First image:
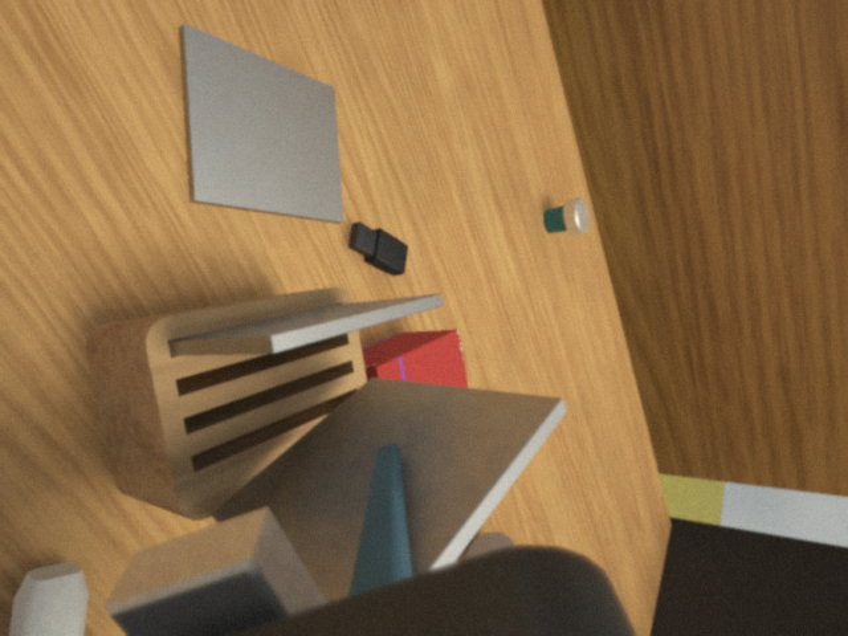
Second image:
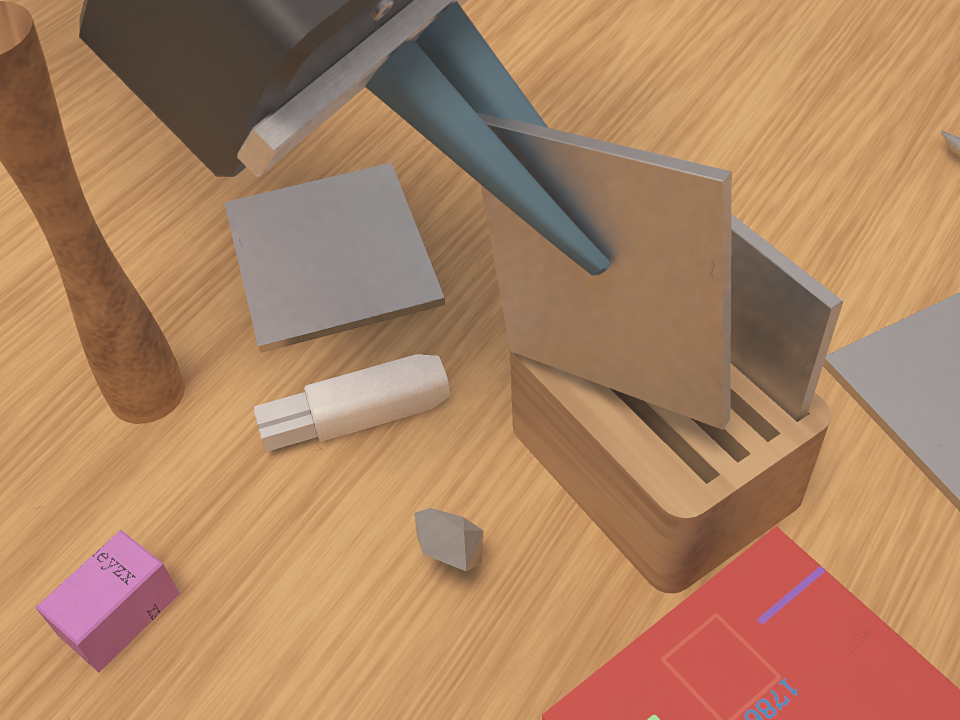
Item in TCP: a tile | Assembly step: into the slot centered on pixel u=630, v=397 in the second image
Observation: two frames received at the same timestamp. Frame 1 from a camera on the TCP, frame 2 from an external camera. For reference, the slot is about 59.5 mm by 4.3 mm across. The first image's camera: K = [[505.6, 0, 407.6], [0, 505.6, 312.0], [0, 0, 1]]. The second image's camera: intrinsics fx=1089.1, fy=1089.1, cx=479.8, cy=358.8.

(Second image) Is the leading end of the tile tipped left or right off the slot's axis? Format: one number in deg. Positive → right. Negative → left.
+7
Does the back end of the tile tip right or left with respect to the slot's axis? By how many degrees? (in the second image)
left, 7°
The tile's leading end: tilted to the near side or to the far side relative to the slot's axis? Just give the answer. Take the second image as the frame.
near side
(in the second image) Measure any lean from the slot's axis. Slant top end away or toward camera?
toward
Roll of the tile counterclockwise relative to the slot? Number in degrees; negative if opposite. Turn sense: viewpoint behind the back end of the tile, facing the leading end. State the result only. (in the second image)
+20
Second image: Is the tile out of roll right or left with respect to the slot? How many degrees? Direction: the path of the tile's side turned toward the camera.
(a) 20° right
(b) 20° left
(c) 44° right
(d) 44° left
a
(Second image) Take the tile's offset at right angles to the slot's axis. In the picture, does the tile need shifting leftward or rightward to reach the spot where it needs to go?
It needs shifting rightward.
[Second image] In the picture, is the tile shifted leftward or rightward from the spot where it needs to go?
It's shifted leftward.
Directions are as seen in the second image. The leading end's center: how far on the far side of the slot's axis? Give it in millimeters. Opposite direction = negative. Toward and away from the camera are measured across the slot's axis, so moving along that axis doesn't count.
-2.0
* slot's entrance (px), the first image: (288, 423)
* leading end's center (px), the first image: (303, 442)
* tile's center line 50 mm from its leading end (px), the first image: (424, 481)
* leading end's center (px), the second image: (614, 384)
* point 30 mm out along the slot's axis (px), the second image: (638, 317)
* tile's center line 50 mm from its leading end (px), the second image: (598, 215)
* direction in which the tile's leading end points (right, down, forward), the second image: [0.15, 0.73, 0.67]
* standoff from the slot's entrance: 7.5 mm
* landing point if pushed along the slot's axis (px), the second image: (612, 402)
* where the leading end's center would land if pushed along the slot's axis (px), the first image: (286, 440)
